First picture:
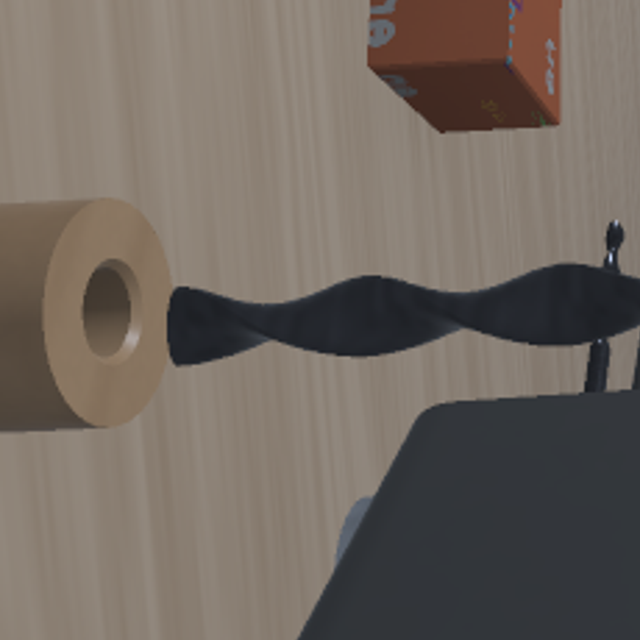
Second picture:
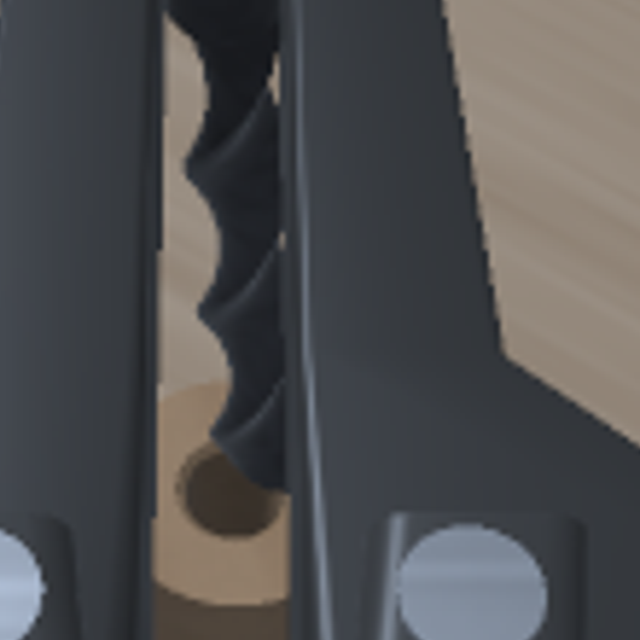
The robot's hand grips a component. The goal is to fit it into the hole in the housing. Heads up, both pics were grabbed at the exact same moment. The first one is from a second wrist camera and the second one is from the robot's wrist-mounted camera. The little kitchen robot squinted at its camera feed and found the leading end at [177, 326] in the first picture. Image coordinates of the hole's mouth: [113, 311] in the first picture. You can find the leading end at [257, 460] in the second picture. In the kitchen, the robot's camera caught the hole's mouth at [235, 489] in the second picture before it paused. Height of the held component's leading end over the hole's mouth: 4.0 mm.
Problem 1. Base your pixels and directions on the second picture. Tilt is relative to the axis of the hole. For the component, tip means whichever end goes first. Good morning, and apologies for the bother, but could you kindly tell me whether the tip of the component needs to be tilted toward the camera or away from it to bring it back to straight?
Toward
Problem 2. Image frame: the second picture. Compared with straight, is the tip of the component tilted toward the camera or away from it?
The tip is tilted 4° away from the camera.
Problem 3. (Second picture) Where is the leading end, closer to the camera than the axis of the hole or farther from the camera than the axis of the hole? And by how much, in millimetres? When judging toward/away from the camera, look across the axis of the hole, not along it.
0 mm
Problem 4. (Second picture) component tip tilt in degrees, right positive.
4
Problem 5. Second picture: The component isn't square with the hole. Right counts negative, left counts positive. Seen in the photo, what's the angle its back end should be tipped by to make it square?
-4°
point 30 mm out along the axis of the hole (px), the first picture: [576, 287]
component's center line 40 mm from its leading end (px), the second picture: [226, 24]
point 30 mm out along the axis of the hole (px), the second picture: [255, 164]
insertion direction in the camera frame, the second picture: [-0.03, 0.67, 0.75]
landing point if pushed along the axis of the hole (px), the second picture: [254, 497]
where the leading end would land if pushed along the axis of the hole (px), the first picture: [117, 329]
